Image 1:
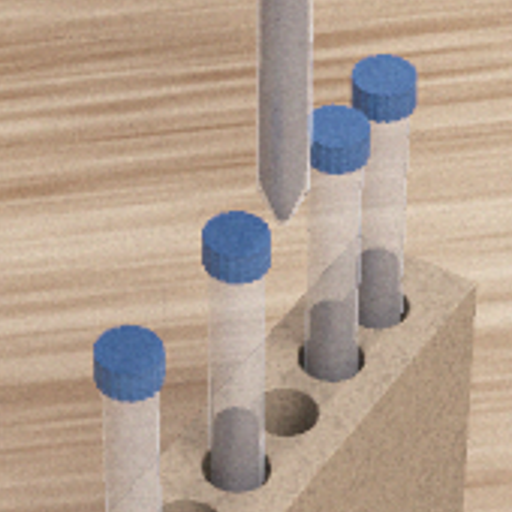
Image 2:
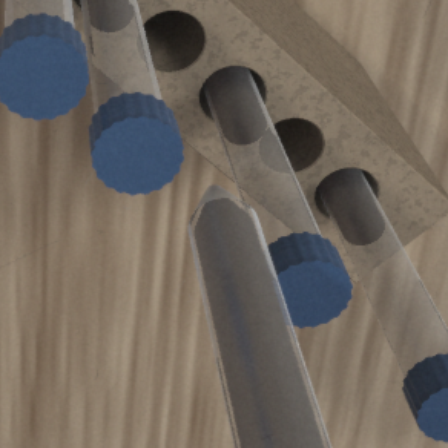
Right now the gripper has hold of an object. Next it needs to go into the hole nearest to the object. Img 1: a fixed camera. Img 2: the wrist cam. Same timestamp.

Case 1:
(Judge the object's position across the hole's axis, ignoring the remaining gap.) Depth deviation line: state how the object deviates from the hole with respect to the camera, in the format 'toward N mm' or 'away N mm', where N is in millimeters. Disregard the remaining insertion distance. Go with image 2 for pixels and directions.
away 0.7 mm
